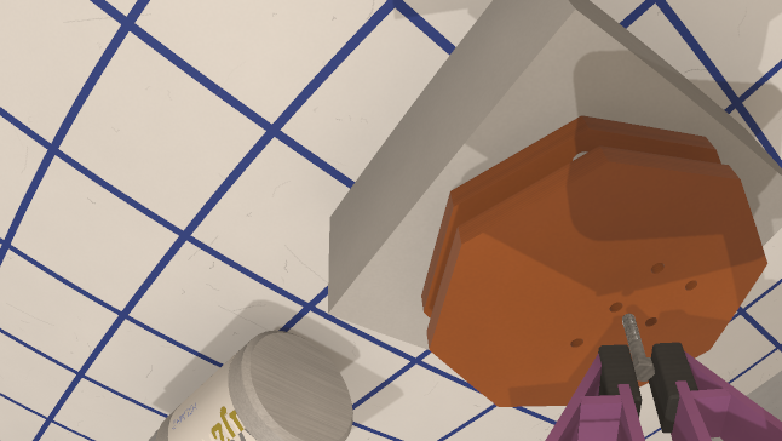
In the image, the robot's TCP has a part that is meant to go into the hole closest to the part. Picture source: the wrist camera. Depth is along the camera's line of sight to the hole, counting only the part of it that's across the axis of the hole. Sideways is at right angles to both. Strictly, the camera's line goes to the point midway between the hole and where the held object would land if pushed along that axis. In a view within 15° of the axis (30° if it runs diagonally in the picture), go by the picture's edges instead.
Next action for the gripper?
Tilt the part's rear end 5° to the right and 17° away from the viewer, pivoting on its tip. Shift the part 1.5 mm to the left and 2.7 mm away from the viewer. Then guide it straight in.
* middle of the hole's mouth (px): (616, 307)
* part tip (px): (628, 318)
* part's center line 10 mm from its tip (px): (635, 345)
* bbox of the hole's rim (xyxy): [609, 302, 622, 312]
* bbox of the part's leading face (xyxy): [621, 313, 634, 323]
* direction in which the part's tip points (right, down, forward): [0.00, -0.35, 0.94]
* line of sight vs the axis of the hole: 52°
